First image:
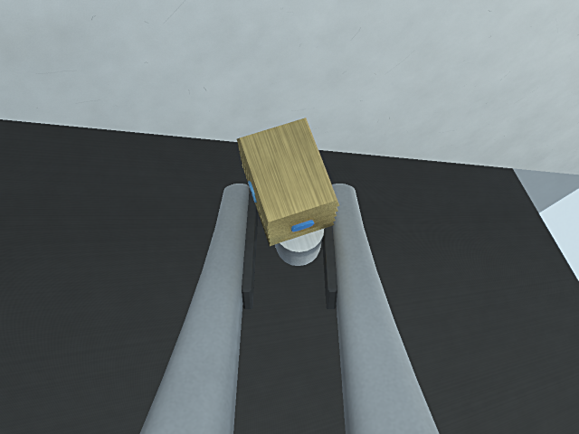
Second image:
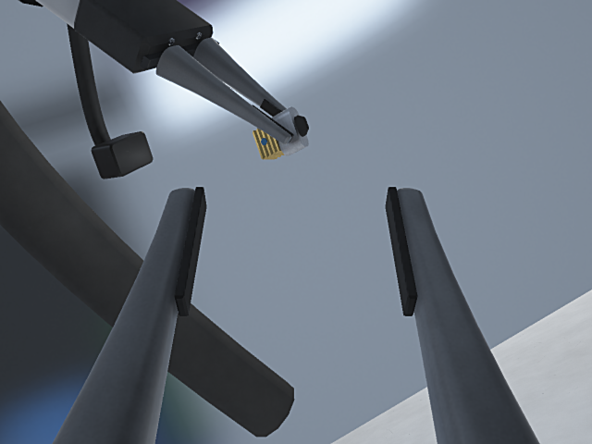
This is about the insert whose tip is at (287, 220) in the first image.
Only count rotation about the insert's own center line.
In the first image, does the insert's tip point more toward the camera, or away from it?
away
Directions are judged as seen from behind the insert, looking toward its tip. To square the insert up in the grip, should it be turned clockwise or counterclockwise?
clockwise
